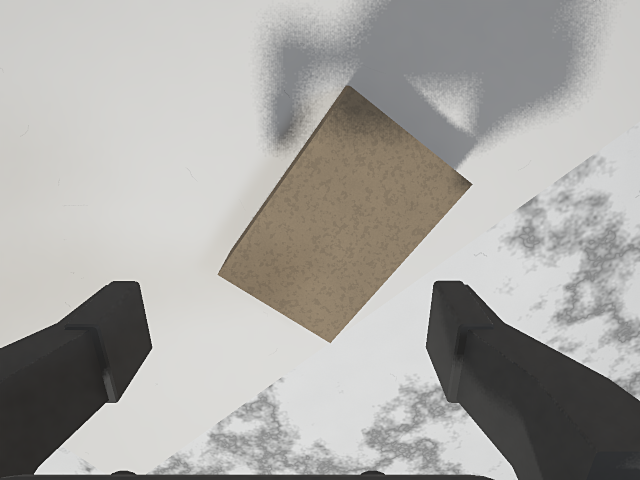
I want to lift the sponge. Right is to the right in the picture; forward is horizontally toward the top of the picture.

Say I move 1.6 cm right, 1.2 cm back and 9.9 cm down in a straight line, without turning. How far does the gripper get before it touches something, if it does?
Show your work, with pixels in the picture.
Path of the gripper's tip: (287, 316) to (331, 235)
Height above the table: 10.3 cm to 0.4 cm
After 7.4 cm, a finger hits the sponge at (412, 251).
Answer: About 7.4 cm
